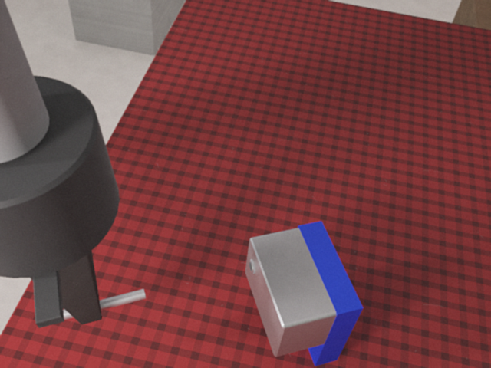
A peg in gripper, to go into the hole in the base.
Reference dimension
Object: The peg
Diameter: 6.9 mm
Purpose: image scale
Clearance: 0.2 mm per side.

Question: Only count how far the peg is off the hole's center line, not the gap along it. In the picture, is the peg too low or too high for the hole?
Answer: It's too low in the picture.
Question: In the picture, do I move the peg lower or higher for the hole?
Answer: Move it higher in the picture.
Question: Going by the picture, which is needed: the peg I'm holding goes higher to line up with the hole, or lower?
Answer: higher
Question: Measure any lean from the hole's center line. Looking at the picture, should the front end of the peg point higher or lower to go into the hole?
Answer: lower
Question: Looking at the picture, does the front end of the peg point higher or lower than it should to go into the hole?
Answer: higher
